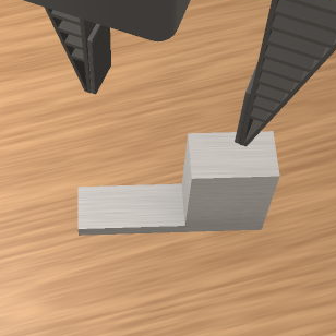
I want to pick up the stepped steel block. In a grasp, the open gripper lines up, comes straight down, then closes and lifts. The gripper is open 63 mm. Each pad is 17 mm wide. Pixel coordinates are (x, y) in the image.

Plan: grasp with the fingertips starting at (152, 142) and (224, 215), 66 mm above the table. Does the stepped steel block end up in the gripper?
No.
